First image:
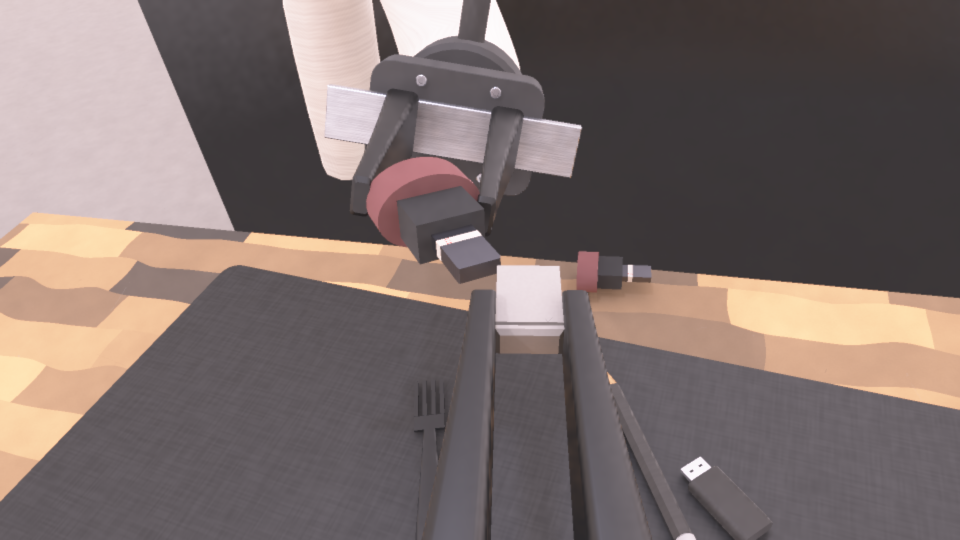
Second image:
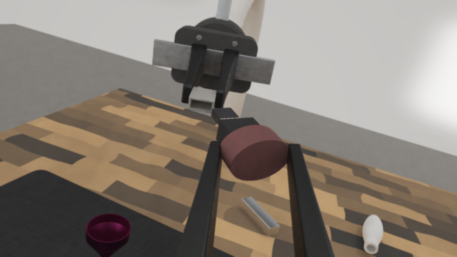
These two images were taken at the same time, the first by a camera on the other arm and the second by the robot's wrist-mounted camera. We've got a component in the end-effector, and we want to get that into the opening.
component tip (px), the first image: (480, 270)
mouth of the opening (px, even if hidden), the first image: (527, 276)
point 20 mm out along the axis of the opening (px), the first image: (526, 230)
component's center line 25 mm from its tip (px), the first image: (445, 228)
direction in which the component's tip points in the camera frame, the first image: [0.41, 0.49, -0.77]
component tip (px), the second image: (220, 111)
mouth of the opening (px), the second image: (201, 105)
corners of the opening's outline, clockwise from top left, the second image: (191, 99), (212, 102), (210, 111), (189, 107)
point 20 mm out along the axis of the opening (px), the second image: (197, 117)
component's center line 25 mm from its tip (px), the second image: (238, 133)
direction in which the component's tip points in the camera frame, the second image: [-0.41, -0.52, 0.75]
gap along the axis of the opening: 3.0 mm
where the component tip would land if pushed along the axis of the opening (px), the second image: (220, 109)
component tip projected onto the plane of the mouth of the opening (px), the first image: (480, 278)

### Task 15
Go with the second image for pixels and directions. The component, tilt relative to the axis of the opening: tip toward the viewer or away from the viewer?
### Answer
toward

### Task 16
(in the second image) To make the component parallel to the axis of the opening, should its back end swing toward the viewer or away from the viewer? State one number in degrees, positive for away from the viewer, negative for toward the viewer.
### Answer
-6

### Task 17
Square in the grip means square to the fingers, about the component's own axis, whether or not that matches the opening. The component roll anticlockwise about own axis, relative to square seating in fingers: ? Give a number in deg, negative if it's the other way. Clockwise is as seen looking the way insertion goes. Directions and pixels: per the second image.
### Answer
-12

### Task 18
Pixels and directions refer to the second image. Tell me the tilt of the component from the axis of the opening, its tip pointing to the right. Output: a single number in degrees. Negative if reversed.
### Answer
-27

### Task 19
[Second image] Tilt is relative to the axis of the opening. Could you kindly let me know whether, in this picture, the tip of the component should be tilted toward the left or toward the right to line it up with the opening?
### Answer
The tip should be tilted toward the right.
